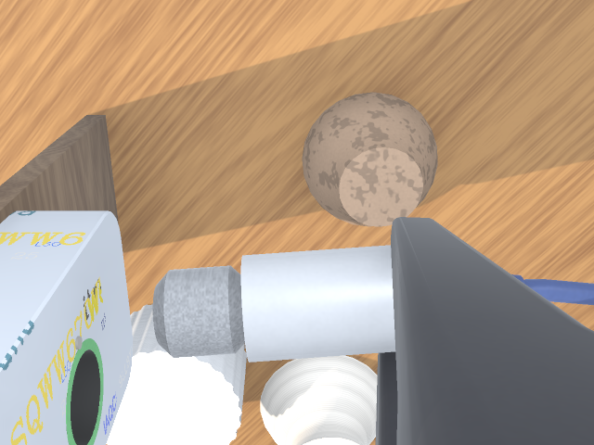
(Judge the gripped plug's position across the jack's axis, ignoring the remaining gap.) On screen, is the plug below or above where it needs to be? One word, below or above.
above
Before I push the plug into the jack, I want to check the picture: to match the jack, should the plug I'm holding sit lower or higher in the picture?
lower
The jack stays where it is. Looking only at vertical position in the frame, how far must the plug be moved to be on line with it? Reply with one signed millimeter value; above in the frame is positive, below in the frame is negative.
-12.9 mm
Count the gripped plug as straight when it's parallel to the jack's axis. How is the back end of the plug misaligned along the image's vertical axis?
Tilted up
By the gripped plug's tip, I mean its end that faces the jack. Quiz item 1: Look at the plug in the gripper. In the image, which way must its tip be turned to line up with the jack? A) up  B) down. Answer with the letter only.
A
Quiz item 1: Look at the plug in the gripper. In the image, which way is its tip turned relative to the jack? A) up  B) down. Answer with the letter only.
B
